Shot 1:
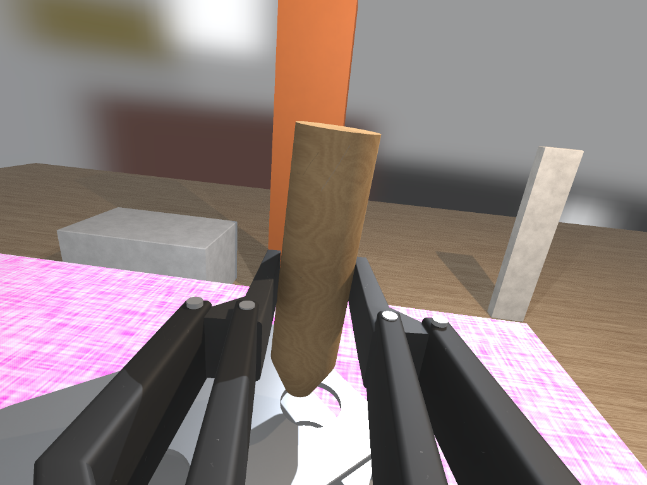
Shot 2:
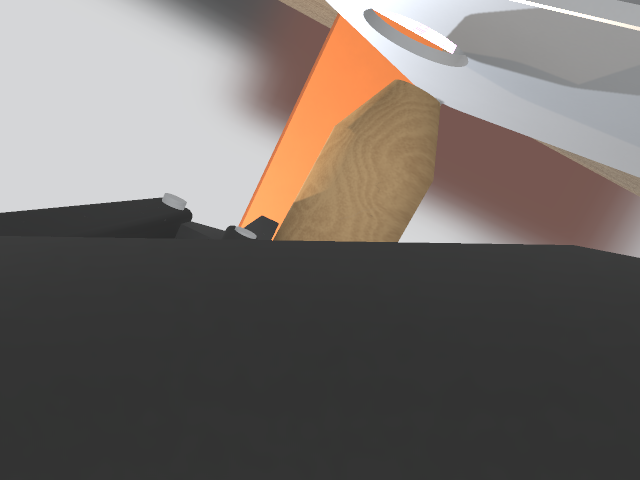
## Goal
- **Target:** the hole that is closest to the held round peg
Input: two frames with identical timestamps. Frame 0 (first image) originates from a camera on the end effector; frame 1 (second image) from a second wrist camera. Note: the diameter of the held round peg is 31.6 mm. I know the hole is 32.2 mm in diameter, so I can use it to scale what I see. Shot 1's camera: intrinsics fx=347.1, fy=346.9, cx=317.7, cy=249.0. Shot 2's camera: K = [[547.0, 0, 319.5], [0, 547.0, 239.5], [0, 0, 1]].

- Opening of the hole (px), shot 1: [310, 402]
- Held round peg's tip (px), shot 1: [299, 386]
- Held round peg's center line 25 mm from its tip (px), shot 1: [305, 345]
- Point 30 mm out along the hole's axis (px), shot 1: [315, 355]
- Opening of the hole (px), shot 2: [415, 39]
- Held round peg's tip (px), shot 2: [417, 93]
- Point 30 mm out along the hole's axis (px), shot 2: [366, 138]
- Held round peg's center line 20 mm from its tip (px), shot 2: [381, 157]
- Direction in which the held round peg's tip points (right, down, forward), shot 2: [0.48, -0.87, -0.12]
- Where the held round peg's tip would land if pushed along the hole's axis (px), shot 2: [439, 48]
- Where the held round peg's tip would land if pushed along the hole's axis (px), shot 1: [297, 405]

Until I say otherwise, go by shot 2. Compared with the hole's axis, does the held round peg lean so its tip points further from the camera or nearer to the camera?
Further

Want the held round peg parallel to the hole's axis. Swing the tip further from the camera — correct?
No

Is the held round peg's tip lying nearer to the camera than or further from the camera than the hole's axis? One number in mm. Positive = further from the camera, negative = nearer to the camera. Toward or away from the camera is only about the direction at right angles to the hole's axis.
-2.1

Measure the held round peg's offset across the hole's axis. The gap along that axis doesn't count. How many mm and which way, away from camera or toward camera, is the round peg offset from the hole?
2.1 mm toward the camera.

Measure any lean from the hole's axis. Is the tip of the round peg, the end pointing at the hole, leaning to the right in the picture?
Yes

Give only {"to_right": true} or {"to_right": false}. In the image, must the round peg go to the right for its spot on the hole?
{"to_right": false}

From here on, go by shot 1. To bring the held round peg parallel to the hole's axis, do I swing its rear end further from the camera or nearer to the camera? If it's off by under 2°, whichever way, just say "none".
none

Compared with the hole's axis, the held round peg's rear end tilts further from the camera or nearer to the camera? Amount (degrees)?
1.2° nearer
